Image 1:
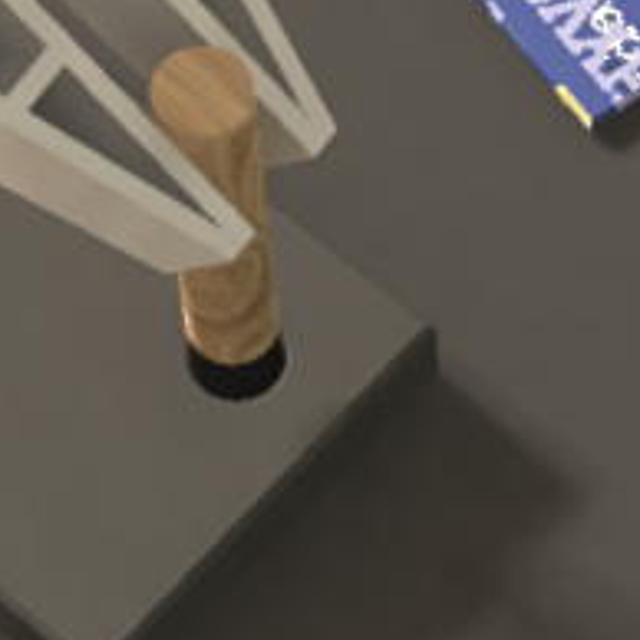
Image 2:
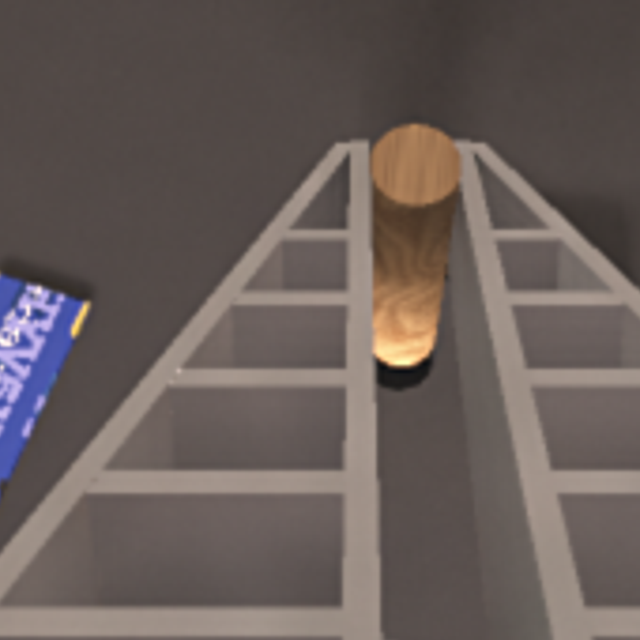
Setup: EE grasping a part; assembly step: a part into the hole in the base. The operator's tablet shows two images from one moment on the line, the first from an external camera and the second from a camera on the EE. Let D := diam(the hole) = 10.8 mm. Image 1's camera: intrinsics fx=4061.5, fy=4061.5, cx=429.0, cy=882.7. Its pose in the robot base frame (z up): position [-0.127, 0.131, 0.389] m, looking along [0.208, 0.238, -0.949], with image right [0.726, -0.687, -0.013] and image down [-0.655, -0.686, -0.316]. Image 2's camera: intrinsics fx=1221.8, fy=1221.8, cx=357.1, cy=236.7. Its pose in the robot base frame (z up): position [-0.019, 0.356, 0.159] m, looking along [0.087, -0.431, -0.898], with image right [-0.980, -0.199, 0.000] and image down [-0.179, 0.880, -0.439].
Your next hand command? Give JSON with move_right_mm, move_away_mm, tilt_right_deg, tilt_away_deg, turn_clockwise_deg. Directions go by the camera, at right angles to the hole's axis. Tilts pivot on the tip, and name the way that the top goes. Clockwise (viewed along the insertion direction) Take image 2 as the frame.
{"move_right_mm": -0.2, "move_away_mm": -0.1, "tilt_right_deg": 0, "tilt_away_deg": 0, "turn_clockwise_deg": 0}
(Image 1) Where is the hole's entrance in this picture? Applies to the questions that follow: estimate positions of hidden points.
(237, 355)
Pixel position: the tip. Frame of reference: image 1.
(232, 321)
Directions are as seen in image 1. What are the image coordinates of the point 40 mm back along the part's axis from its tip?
(208, 139)
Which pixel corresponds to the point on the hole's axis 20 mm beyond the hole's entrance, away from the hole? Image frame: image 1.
(226, 272)
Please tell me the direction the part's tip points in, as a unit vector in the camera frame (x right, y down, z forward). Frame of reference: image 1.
[0.01, 0.32, 0.95]
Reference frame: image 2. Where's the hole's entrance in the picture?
(397, 354)
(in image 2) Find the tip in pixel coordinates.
(401, 332)
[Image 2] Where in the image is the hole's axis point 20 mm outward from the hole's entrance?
(402, 303)
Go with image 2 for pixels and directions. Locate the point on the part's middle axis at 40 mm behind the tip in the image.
(412, 204)
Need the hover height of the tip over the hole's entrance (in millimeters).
8.8 mm
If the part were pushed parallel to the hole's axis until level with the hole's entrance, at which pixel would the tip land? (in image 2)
(399, 354)
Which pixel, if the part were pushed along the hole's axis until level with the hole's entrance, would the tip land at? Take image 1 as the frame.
(237, 357)
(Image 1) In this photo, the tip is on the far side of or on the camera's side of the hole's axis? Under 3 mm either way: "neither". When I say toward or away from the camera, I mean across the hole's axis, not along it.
neither
